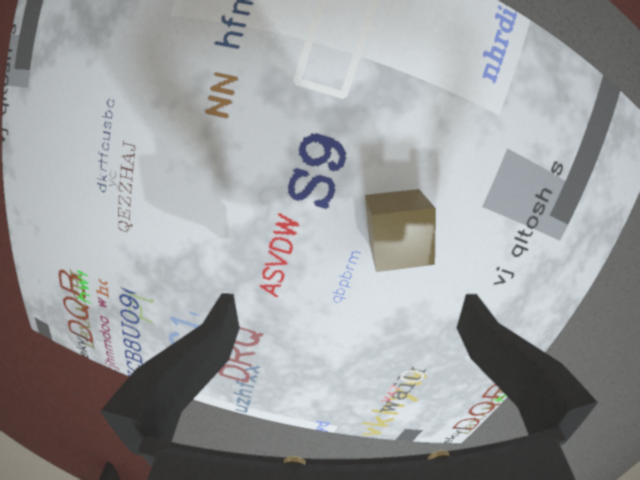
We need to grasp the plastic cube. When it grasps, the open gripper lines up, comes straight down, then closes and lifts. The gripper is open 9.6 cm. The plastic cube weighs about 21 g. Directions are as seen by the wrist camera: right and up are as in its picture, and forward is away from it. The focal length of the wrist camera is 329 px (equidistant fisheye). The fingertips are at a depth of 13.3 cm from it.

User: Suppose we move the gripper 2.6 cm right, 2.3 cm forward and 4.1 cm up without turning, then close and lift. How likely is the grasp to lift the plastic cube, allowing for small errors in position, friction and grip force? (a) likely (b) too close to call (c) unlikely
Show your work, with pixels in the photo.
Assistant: Open fingertips: (301, 218) and (488, 221)
Their height above the table: 1.4 cm
Way in: clear.
The fingers overlap it by 1.5 cm from their tips.
Width at the pads: 3.0 cm
Once gripped, the pads press on it head-on.
Weight: about 21 g
Center of mass: (399, 228), 0.6 cm horizontally from the middle of where it's gripped
The pads can hold that.
Answer: a
